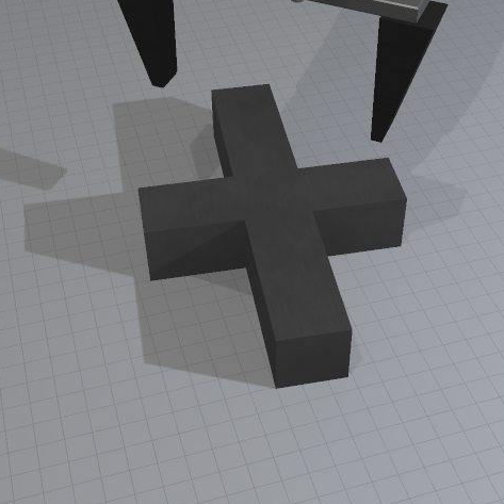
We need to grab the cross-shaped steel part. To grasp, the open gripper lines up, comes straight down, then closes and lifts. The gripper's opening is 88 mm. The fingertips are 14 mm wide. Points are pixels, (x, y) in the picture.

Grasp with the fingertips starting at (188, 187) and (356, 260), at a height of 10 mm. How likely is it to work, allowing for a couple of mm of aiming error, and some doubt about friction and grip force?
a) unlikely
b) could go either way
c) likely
c
